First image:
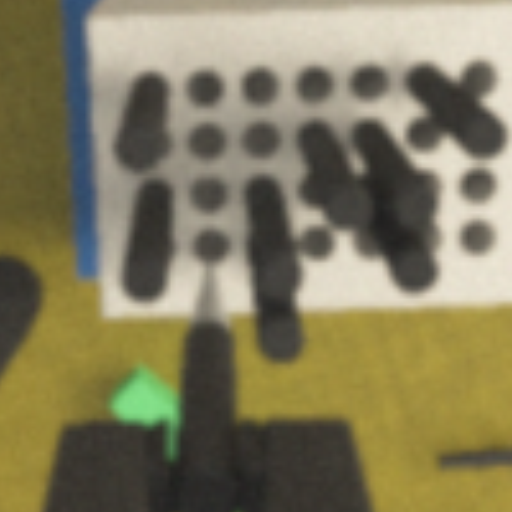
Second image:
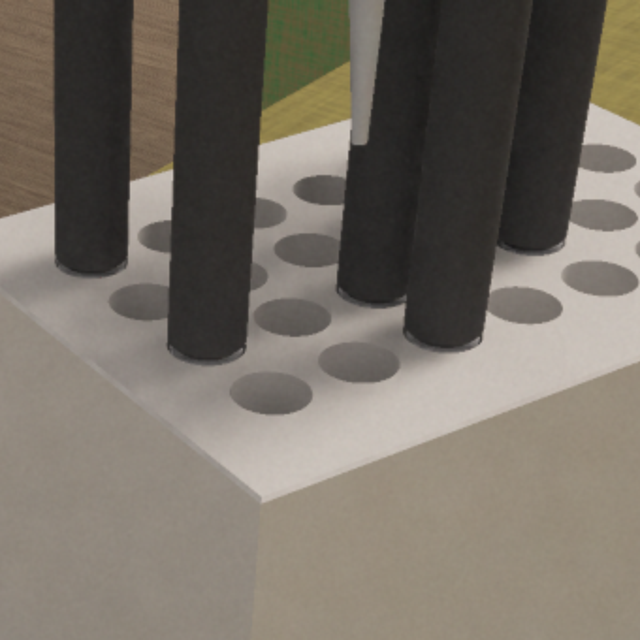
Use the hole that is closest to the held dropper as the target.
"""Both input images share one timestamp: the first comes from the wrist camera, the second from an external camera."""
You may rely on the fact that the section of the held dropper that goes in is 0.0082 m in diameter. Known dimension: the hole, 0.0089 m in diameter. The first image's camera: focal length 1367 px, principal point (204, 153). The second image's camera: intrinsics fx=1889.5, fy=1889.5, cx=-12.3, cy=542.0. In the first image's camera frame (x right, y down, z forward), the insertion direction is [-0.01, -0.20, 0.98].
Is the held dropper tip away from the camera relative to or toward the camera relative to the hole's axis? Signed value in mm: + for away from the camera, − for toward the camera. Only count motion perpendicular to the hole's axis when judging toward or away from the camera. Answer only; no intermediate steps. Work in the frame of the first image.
-3

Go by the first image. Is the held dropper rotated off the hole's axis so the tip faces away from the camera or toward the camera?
Away

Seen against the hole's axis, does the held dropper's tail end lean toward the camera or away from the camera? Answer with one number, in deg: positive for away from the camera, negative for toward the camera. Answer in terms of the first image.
-3

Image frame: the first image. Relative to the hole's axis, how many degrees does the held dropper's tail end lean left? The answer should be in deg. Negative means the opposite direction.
1

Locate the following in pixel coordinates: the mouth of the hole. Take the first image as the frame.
(210, 246)

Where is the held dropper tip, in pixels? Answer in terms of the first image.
(210, 264)

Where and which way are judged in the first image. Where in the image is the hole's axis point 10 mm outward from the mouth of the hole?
(211, 259)

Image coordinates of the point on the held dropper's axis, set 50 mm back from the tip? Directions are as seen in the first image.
(209, 335)

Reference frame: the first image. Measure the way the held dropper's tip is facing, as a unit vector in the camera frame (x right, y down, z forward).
[0.01, -0.16, 0.99]

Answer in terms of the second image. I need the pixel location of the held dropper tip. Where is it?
(359, 142)

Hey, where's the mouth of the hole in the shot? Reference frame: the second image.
(358, 362)

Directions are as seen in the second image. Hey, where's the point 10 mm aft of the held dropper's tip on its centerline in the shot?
(364, 48)

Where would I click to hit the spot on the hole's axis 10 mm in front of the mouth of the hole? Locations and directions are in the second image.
(367, 281)

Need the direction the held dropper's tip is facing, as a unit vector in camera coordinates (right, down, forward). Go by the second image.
[0.06, 0.83, 0.56]

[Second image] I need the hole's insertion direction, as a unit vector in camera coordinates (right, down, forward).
[0.03, 0.81, 0.59]

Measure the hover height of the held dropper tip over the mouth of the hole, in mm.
25 mm

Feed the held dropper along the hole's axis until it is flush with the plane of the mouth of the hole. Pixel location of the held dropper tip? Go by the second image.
(338, 350)

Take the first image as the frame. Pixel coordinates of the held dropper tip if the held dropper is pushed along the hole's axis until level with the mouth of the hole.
(209, 233)
